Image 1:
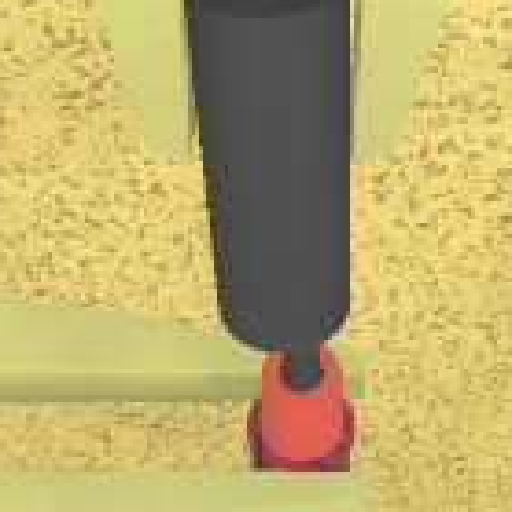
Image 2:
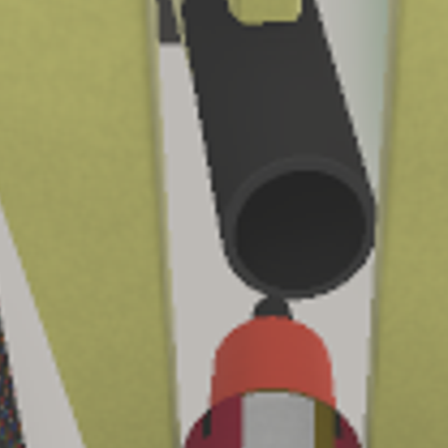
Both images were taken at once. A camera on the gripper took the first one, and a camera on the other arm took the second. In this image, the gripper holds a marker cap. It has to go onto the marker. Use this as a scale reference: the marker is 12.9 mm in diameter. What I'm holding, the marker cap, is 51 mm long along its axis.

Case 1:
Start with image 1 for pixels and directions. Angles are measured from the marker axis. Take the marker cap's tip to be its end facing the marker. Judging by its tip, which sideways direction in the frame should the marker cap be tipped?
Left
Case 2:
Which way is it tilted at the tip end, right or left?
right
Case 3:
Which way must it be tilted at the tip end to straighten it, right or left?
left
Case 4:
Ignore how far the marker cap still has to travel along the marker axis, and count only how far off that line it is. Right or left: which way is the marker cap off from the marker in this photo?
It's off to the left.
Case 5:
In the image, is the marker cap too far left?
Yes
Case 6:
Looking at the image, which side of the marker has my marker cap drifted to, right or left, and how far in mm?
Left, 2.3 mm
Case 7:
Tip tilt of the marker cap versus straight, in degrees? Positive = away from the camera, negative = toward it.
-6.8°
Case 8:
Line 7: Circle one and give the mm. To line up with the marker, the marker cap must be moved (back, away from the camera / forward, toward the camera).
Back, away from the camera, 3.0 mm
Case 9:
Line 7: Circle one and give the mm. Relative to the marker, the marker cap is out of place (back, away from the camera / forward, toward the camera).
Forward, toward the camera, 3.0 mm
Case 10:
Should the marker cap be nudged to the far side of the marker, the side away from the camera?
Yes
